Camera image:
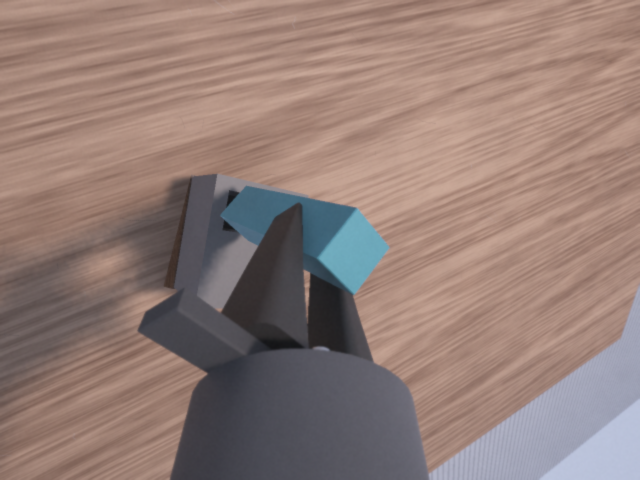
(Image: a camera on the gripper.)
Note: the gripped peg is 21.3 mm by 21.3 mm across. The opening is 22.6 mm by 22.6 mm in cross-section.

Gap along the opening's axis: 1.07 cm
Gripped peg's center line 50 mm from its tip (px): (288, 228)
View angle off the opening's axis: 22°
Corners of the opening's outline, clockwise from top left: (229, 190), (265, 197), (259, 235), (222, 230)
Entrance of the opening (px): (244, 213)
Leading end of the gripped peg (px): (246, 213)
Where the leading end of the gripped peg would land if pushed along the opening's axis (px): (239, 212)
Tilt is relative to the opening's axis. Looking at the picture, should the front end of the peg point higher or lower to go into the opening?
lower
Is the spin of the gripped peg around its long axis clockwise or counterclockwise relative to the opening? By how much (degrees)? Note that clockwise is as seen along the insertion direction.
Clockwise, 31°
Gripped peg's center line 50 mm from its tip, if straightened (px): (290, 219)
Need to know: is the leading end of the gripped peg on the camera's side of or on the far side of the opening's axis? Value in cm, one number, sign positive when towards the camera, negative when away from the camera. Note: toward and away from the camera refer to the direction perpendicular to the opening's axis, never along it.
0.31
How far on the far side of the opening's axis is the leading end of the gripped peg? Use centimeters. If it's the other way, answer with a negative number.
-0.31
